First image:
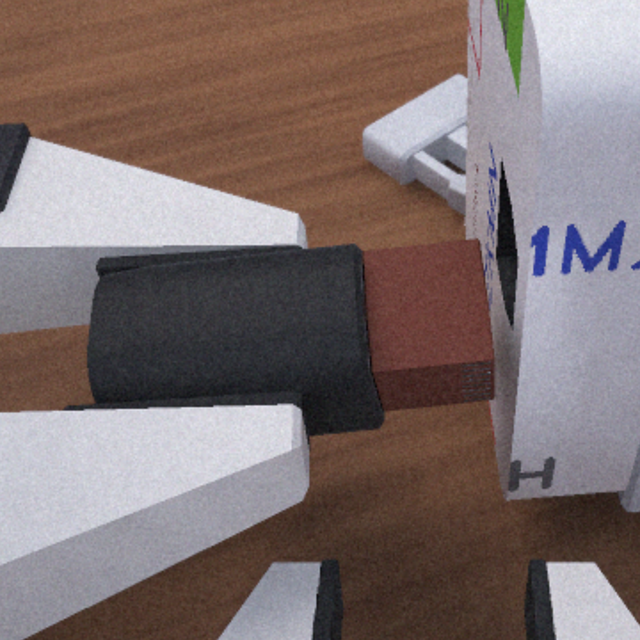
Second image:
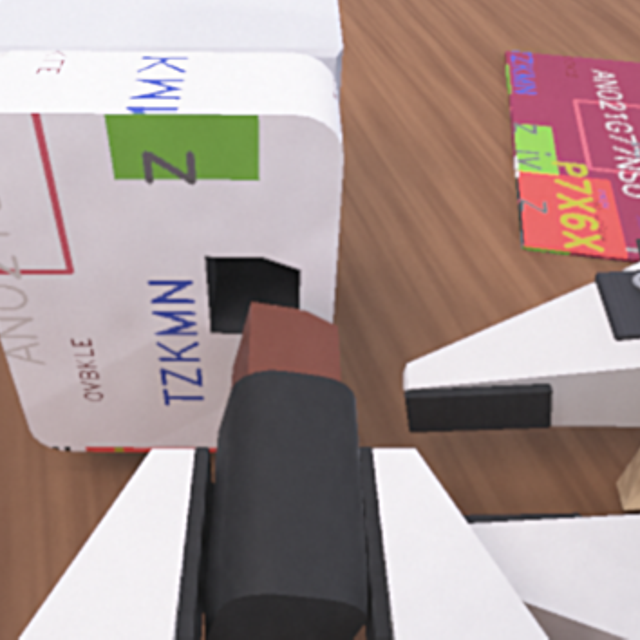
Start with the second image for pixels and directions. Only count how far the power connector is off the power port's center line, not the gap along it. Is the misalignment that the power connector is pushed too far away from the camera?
Yes
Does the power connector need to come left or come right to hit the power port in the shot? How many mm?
Left, 5.4 mm
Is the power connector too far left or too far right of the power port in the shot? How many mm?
Right, 5.4 mm
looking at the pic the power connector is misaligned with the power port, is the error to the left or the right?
to the right
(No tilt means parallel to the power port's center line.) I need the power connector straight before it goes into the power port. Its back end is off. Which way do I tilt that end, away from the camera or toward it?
Toward the camera.
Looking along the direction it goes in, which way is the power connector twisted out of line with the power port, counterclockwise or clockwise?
It's twisted 12° clockwise out of line.
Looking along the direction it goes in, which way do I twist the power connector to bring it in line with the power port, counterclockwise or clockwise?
Twist it 12° counterclockwise.
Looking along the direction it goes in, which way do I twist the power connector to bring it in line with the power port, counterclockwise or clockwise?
Twist it 12° counterclockwise.
